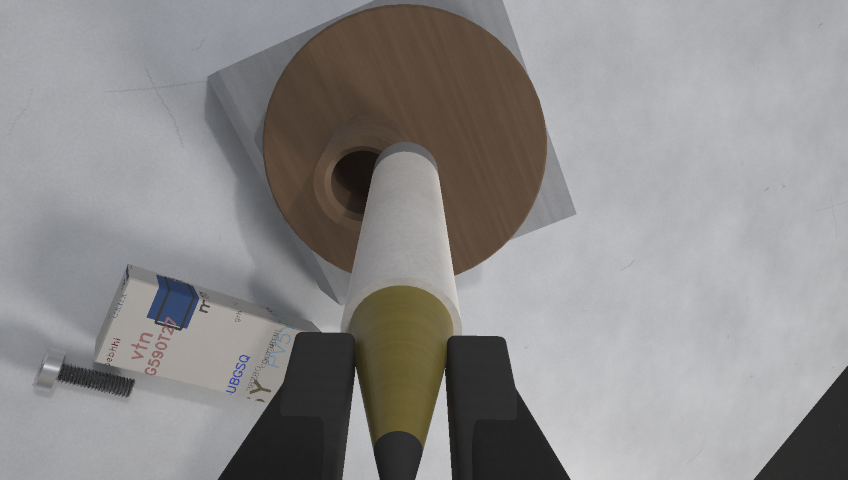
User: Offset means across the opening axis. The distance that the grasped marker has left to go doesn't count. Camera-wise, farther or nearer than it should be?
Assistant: Nearer
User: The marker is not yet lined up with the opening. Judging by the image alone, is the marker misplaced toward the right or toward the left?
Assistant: Toward the right
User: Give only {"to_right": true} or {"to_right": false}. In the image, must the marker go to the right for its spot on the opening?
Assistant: {"to_right": false}
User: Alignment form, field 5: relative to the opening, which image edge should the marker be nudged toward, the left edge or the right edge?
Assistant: Left edge
